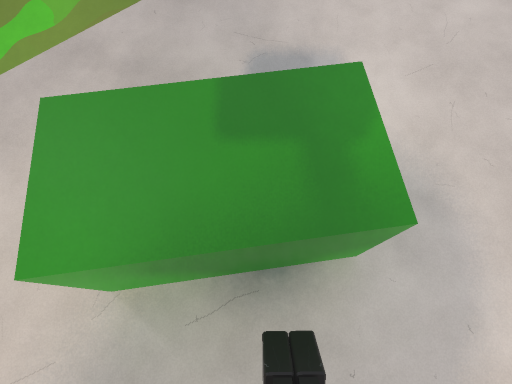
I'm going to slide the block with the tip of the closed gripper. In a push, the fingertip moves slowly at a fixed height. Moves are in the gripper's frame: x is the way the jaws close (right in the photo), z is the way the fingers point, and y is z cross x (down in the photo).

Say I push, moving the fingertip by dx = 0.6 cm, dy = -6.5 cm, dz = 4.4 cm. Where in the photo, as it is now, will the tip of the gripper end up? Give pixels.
[292, 146]

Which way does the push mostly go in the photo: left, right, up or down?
up

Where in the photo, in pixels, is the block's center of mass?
[222, 189]

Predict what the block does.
It slides, and turns counterclockwise by about 40° (seen from above).

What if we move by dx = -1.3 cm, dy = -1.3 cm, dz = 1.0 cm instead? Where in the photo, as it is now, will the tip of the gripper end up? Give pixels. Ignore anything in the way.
[248, 303]

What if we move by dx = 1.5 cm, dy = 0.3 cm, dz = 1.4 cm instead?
[323, 332]

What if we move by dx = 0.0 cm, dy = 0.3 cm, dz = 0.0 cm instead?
[287, 363]

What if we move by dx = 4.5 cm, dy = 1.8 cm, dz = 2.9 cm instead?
[382, 339]

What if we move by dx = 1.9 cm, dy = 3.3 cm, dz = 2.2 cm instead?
[326, 379]

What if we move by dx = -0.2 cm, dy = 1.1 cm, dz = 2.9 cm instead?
[275, 325]
